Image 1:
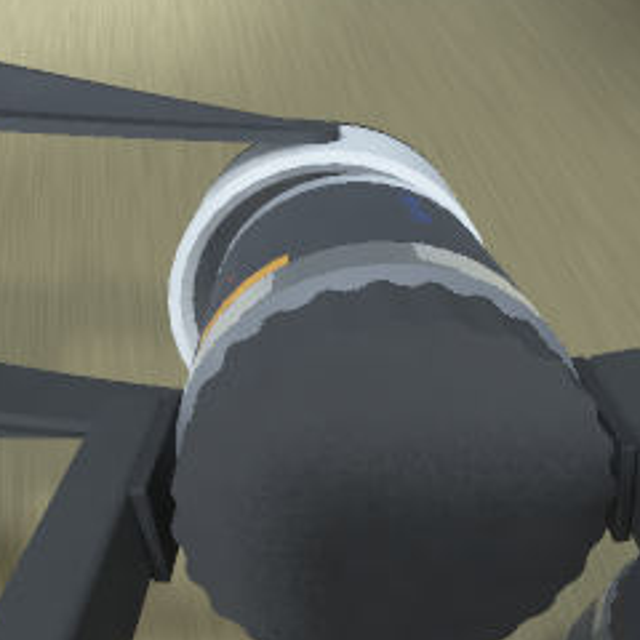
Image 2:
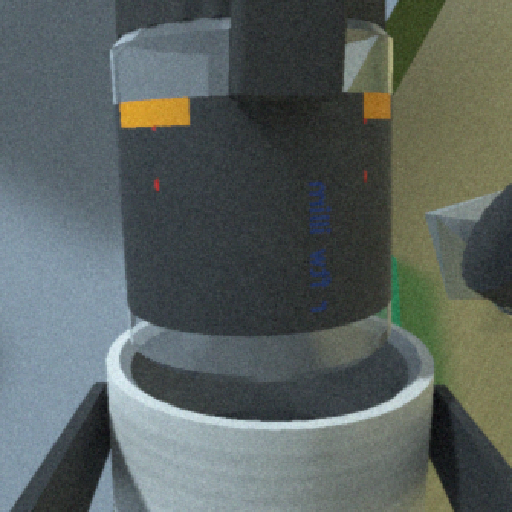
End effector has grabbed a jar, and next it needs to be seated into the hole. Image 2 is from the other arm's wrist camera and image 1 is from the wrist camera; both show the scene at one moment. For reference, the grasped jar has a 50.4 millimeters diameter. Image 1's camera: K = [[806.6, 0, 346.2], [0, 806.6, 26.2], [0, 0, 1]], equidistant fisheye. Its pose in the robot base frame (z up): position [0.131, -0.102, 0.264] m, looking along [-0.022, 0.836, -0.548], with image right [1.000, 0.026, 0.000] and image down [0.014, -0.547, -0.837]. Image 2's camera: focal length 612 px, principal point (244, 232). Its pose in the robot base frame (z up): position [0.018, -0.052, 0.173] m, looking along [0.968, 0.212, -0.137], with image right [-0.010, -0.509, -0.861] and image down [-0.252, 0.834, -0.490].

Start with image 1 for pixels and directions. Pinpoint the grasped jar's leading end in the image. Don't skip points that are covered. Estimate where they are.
(352, 305)
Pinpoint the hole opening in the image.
(331, 309)
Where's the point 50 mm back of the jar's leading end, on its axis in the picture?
(381, 439)
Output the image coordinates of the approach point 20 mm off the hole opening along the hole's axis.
(333, 356)
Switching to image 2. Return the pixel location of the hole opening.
(268, 347)
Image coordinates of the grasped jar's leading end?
(260, 334)
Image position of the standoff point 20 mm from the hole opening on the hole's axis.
(269, 246)
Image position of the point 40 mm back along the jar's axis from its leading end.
(253, 128)
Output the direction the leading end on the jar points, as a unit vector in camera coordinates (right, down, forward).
[0.04, 0.99, 0.17]
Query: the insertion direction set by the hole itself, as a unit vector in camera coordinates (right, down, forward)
[0.00, 0.98, 0.20]
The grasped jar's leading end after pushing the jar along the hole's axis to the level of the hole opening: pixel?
(260, 340)
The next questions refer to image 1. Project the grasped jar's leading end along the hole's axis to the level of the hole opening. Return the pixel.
(352, 302)
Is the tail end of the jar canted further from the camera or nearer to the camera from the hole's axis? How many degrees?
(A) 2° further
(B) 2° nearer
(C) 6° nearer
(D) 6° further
B
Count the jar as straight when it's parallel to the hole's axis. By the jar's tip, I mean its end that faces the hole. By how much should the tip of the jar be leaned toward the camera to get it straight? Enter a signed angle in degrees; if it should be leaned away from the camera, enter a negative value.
2°
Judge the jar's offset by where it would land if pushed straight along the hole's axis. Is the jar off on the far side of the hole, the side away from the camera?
No
